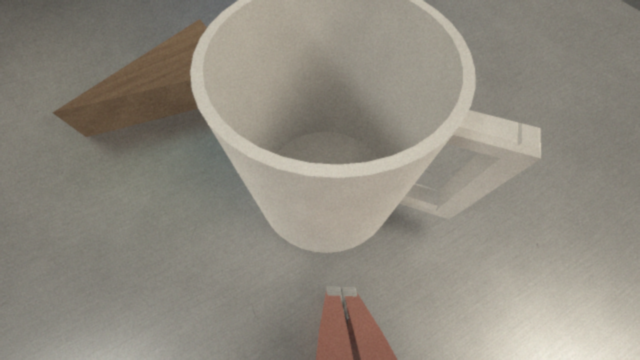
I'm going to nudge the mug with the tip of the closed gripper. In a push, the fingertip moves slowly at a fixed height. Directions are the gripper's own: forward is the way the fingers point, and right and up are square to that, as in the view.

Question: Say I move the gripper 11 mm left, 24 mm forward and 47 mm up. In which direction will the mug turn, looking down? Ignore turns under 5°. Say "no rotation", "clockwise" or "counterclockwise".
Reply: clockwise

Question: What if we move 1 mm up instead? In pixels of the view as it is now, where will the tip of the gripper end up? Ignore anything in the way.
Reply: [340, 295]
